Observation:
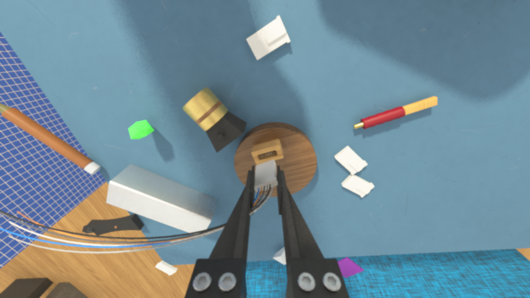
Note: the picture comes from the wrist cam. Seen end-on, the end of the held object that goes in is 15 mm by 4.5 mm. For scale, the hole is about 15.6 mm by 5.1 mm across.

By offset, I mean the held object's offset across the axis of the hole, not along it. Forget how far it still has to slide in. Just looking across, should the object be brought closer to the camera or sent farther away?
closer
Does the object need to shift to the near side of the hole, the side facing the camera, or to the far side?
near
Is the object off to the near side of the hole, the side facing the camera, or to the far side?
far
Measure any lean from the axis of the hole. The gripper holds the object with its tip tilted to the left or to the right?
The tip is tilted to the left.
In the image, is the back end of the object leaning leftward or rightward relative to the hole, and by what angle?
Rightward, 3°
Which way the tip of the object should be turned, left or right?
It should be turned to the right.
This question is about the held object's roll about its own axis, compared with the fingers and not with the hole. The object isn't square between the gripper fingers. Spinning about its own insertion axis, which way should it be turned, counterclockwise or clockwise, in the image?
clockwise
